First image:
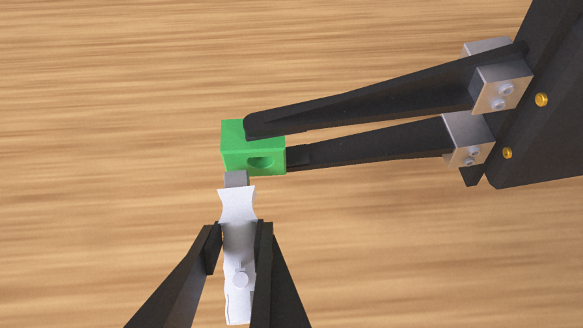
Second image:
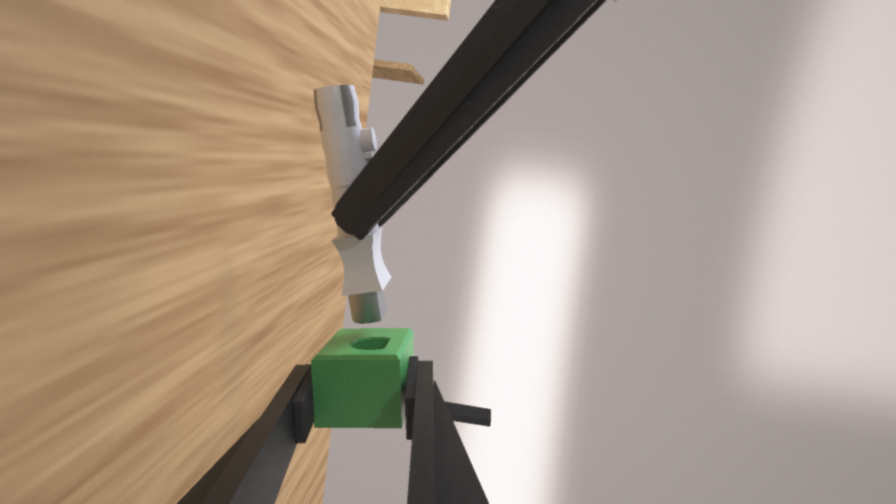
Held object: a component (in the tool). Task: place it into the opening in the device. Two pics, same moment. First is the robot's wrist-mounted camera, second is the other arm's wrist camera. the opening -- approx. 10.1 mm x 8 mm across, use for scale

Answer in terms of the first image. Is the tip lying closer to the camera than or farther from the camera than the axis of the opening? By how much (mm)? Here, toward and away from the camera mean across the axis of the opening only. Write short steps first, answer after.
The first image: tip at (236, 173), opening at (260, 161)
The second image: tip at (372, 317), opening at (373, 343)
Let g be the gap along the axis, d the offset away from the first image's camera, and s the offset to the right in the first image
s ≈ -9.4 mm
In the first image it looks 4.4 mm out along the axis: 0.83 g + 0.55 d + 0.02 s = 4.4
In the second image it looks 0.0 mm across the axis (right is positive): -0.96 d - 0.28 s = 0.0
Solving: g = 3.7 mm, d = 2.7 mm
Final answer: 2.7 mm farther
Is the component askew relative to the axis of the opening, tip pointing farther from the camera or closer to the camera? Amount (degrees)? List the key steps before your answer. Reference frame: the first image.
If it were straight, the component would be seen about 58° from end-on
It's seen about 65° from end-on
Its back end leans 65 - 58 = 7° farther from the camera, so its tip points closer to the camera
Final answer: 7° closer
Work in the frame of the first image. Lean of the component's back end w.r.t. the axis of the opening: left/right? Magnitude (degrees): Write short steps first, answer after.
Tip at (236, 173)
50 mm back along its center line: (244, 308)
If it were straight, that would be at (234, 305)
The difference has a component of 9.8 px right
At about 3.08 px/mm, that's 9.8 / 3.08 = 3.2 mm
Its back end leans asin(3.2 / 50) = 4° that way, so its tip points left
Final answer: 4° right
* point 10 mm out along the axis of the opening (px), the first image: (261, 183)
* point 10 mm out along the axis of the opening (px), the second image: (372, 300)
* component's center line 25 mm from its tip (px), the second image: (355, 215)
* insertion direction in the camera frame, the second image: [0.02, 0.99, 0.13]
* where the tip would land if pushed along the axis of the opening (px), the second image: (373, 332)
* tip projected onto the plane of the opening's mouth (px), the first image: (236, 165)
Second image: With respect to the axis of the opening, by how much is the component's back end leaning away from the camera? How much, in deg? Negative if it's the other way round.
-2
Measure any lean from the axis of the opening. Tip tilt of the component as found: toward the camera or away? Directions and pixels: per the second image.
As found, the tip is tilted 2° away from the camera.
